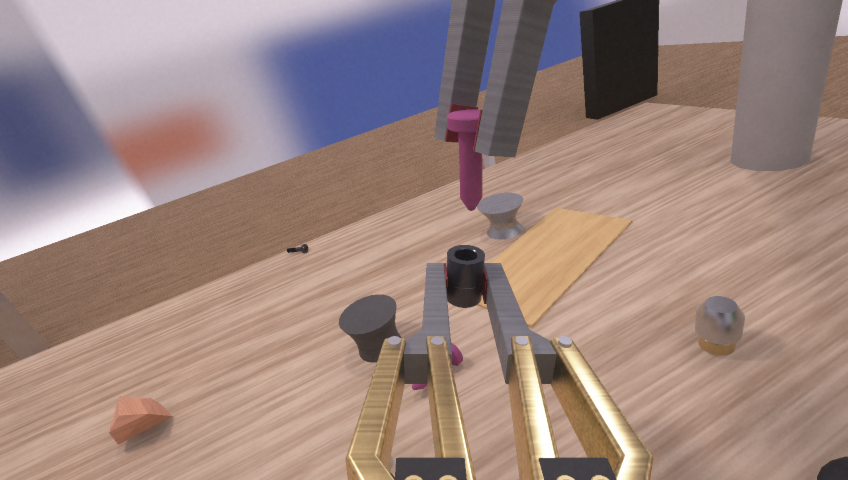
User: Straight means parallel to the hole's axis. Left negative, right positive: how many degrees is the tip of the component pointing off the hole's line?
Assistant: 4°
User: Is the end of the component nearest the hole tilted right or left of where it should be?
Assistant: right
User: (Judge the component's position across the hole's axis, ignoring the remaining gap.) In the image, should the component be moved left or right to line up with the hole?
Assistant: Left
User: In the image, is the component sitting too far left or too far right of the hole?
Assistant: Right
